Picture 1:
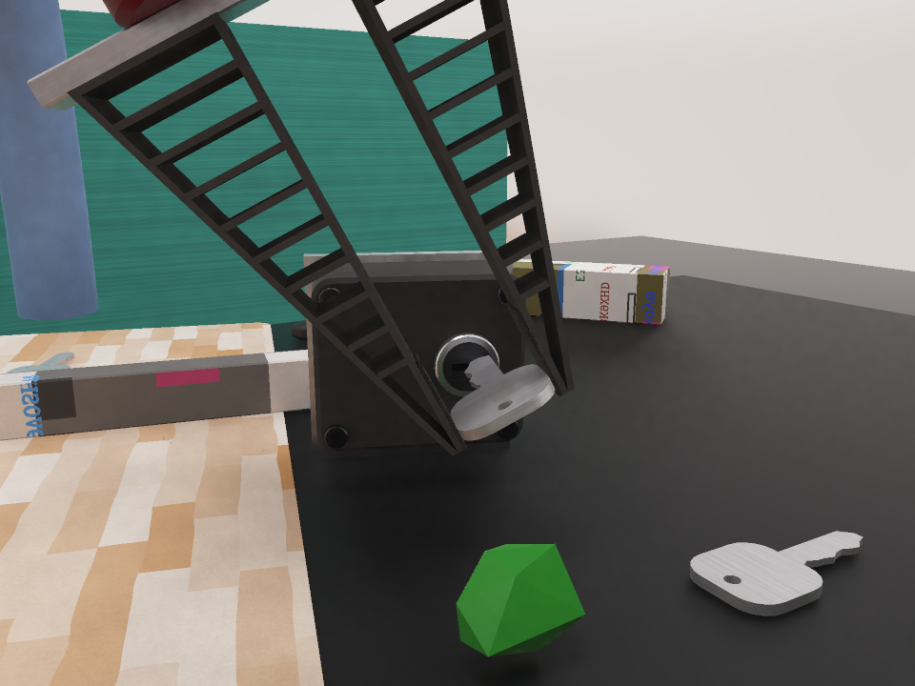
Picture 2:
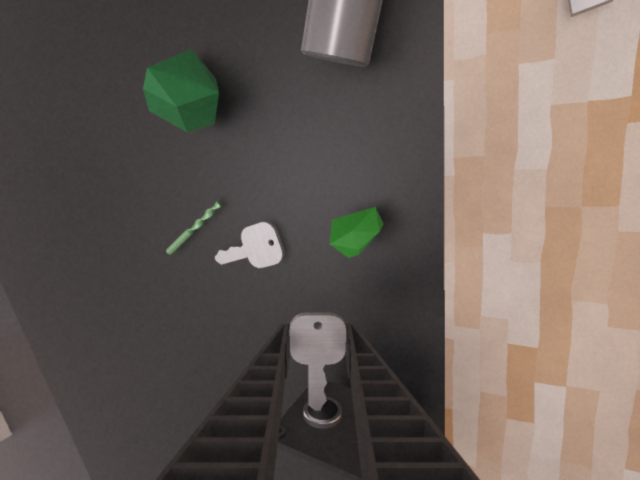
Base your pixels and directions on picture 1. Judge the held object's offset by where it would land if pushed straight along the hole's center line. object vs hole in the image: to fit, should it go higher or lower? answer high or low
low
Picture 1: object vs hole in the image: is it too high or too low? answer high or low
high
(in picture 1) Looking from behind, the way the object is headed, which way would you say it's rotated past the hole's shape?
Counterclockwise.
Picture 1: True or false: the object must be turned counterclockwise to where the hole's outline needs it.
False
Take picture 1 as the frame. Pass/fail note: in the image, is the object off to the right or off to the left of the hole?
Off to the right
